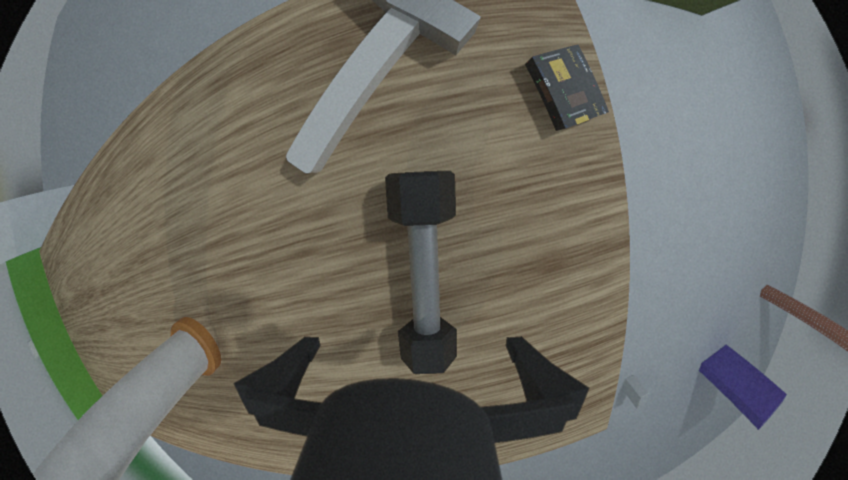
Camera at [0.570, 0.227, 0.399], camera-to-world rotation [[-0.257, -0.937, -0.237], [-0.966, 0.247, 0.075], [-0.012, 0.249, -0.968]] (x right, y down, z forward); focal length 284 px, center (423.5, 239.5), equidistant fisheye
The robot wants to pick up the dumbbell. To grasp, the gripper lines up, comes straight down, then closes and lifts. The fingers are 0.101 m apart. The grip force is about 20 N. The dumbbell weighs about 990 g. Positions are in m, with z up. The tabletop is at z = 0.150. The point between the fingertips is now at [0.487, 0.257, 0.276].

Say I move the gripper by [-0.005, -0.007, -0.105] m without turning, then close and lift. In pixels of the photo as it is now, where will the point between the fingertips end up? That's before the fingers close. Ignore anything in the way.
[427, 276]

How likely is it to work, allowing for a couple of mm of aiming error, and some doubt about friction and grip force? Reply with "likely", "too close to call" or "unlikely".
likely

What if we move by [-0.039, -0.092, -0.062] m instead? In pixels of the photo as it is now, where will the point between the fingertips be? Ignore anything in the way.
[543, 307]

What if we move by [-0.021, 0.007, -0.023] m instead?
[411, 351]

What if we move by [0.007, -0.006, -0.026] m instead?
[419, 308]

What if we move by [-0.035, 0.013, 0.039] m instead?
[400, 446]

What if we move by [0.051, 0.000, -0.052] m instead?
[393, 231]

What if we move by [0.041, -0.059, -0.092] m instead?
[476, 212]

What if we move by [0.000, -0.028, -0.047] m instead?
[455, 294]

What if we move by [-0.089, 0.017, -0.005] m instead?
[423, 437]
